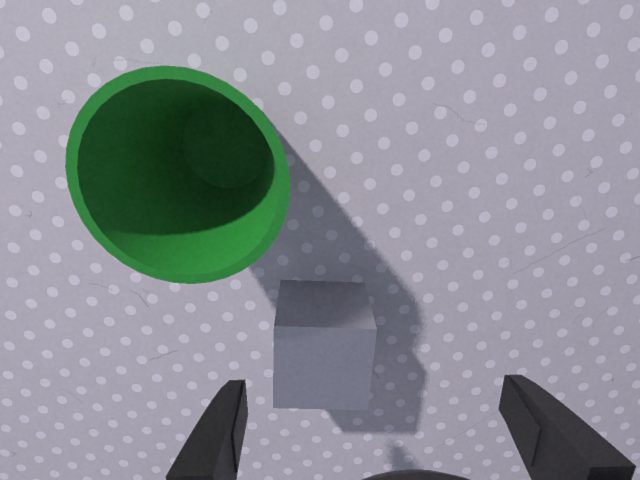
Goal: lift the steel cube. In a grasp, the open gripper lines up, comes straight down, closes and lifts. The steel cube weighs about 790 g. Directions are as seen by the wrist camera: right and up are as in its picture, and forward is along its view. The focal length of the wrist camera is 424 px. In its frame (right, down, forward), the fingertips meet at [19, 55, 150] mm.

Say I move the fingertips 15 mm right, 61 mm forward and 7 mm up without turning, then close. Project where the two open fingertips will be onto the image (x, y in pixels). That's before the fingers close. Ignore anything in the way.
[297, 337] and [478, 334]

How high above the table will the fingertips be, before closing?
32 mm

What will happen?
A finger hits the steel cube on the way in.

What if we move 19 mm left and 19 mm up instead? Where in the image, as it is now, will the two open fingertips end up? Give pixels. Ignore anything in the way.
[193, 342] and [447, 338]

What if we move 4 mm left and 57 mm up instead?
[236, 235] and [490, 232]

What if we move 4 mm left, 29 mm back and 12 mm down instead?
[213, 476] and [528, 469]
